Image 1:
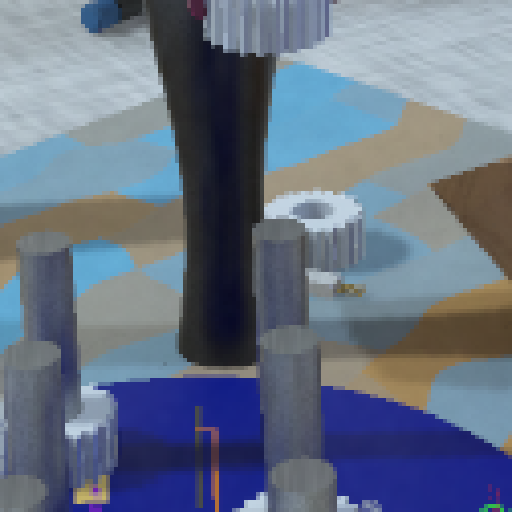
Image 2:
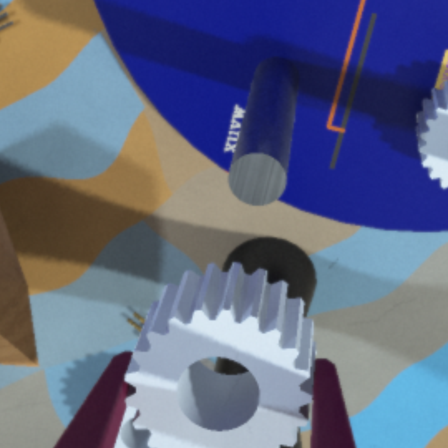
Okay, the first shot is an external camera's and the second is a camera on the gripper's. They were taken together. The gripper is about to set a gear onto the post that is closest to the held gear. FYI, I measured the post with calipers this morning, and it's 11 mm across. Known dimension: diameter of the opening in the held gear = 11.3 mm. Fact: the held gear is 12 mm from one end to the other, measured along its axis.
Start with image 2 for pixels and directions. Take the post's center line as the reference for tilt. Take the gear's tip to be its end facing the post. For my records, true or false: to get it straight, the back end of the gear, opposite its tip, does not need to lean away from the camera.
False
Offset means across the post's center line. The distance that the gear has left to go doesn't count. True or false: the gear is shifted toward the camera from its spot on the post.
False
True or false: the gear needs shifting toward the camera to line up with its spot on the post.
True
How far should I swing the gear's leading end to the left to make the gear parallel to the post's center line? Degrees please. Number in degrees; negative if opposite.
1.1
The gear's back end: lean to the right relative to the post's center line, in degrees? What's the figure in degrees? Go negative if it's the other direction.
-1.1
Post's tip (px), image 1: [279, 229]
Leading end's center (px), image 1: [267, 31]
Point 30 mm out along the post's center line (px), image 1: [274, 93]
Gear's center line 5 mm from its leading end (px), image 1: [267, 8]
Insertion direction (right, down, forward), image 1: [0.02, 0.95, 0.32]
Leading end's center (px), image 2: [229, 340]
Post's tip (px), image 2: [257, 179]
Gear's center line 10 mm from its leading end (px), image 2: [220, 385]
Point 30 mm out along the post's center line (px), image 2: [239, 271]
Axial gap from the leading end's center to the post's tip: 42.0 mm
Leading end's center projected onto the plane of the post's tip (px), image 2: [256, 197]
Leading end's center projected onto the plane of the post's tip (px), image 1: [275, 222]
